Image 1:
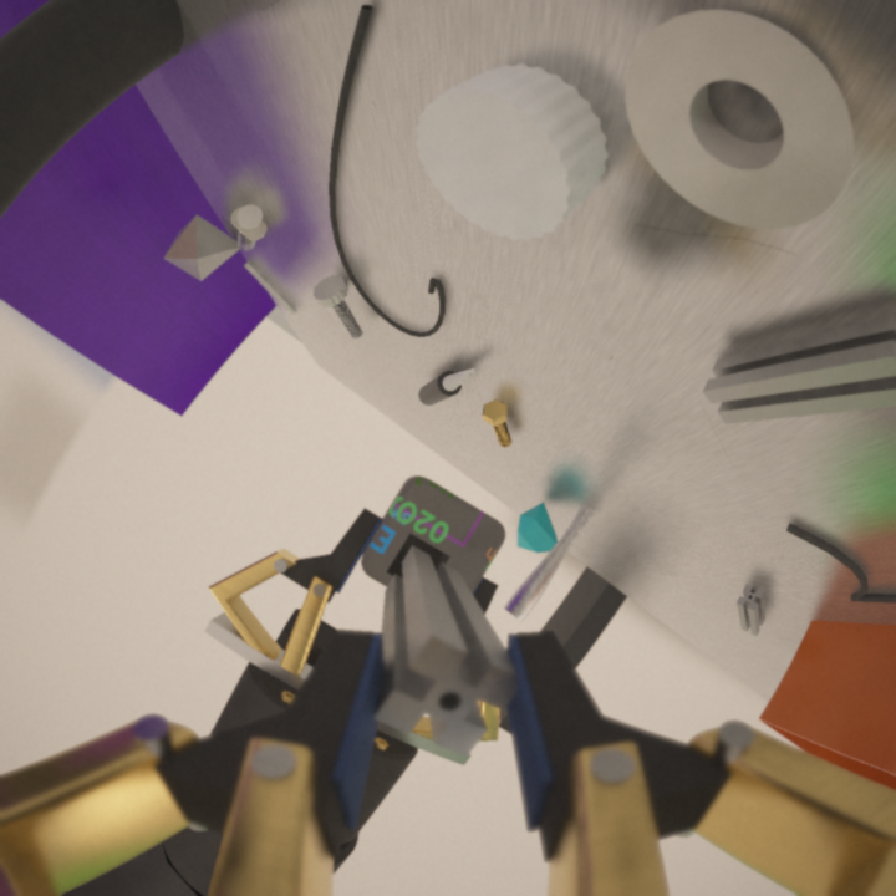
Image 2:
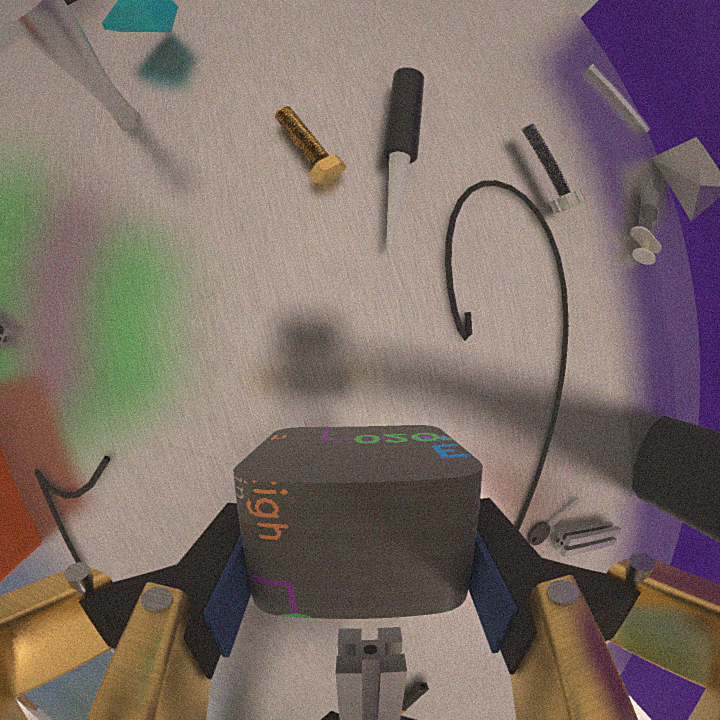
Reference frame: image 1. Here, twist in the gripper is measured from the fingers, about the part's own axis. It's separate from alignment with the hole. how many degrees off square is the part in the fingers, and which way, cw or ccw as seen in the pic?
31° cw

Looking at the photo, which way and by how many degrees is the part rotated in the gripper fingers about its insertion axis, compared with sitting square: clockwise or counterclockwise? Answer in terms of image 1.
clockwise, 31°

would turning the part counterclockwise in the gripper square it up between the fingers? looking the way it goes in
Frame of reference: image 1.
yes
